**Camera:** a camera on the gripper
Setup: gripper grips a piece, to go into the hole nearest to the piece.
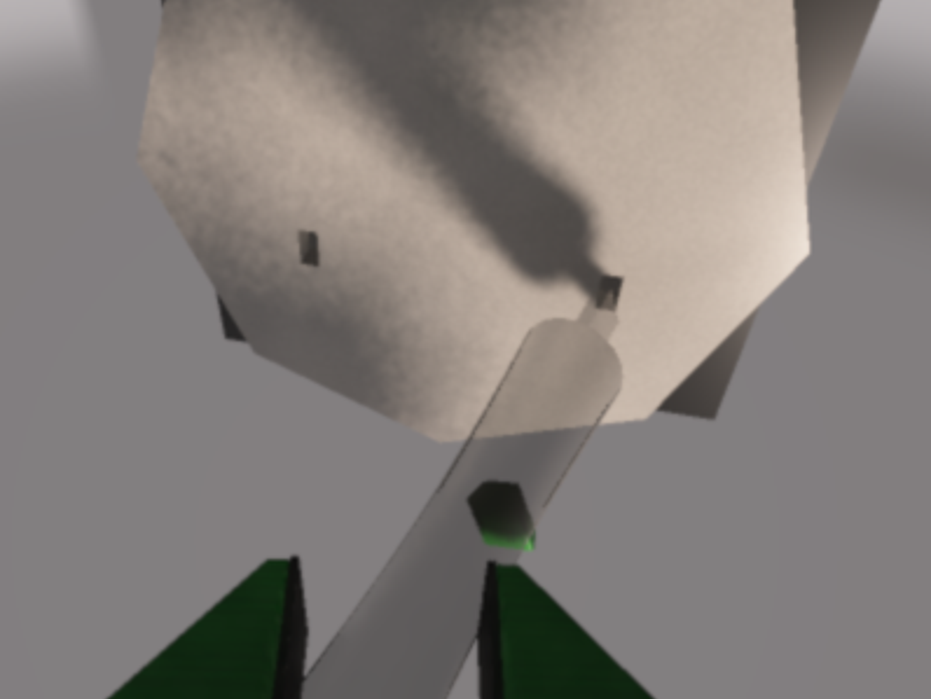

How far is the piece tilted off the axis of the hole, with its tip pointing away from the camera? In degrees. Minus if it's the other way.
-1.4
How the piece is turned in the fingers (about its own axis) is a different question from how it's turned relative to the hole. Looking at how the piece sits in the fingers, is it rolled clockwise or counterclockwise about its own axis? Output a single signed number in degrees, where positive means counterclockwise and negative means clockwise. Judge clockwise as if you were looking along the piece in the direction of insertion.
23.7
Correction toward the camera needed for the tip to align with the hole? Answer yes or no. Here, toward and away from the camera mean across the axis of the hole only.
Yes
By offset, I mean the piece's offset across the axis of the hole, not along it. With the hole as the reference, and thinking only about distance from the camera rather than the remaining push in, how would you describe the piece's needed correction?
Closer to the camera
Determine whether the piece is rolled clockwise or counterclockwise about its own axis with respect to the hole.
Counterclockwise
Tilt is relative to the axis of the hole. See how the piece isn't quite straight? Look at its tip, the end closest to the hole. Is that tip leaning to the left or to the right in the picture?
Right
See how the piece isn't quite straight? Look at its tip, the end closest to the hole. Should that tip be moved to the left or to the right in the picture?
Left
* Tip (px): [606, 306]
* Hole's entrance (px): [609, 293]
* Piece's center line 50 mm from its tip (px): [476, 525]
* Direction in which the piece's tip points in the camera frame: [0.47, -0.72, 0.51]
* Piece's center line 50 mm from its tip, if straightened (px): [569, 542]
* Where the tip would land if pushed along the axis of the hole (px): [608, 299]
